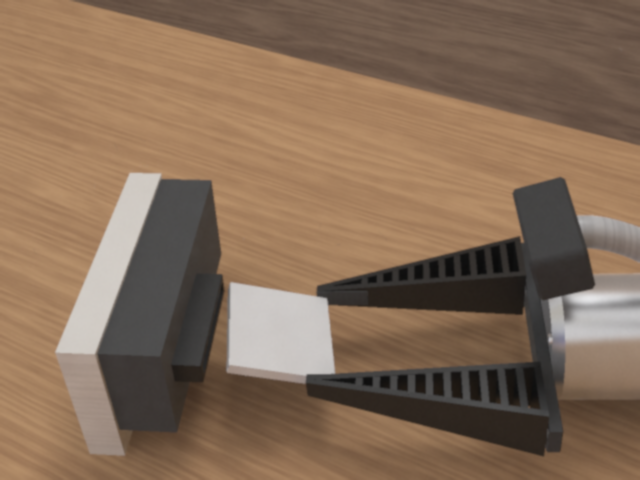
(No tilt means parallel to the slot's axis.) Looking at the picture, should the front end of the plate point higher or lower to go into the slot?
lower
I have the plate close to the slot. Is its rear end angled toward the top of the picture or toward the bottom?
Bottom
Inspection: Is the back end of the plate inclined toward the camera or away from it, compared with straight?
The back end is inclined 19° away from the camera.
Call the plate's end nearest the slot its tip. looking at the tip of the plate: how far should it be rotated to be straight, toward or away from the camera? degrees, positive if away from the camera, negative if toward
+19°
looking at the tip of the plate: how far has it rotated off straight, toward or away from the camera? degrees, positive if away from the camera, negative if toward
-19°
